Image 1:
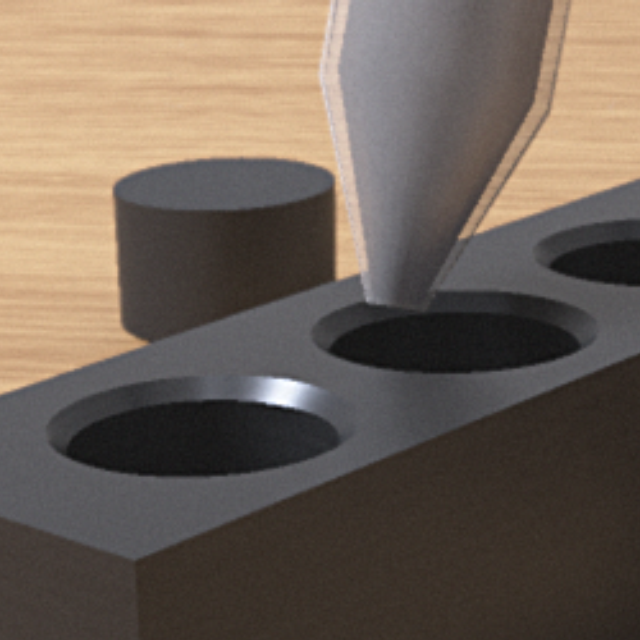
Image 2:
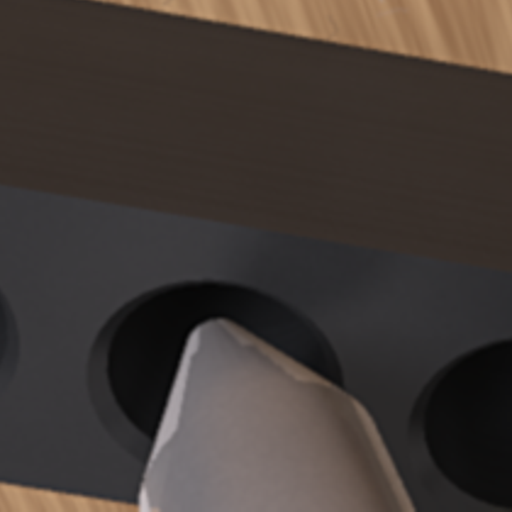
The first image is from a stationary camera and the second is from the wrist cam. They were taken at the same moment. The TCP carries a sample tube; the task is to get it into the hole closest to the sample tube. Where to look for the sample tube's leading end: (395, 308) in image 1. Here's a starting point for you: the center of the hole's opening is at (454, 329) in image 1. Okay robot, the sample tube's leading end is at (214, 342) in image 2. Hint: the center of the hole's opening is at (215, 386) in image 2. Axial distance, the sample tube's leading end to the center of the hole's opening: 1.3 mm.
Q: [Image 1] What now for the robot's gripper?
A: Tilt the sample tube's tail end 11° left and 19° toward the camera, pivoting on its tip. Shift the sample tube 6.5 mm right and 4.3 mm toward the camera. Then slide it straight in.
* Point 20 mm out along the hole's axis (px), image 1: (456, 143)
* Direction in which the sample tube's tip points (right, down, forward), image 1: [-0.17, 0.96, 0.21]
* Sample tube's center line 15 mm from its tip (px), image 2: (244, 428)
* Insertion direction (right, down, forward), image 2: [0.03, -0.38, 0.92]
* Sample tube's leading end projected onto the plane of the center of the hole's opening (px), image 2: (216, 334)
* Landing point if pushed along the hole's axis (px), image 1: (395, 319)

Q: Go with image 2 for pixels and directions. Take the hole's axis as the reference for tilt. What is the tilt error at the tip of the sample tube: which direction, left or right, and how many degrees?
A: Left, 21°
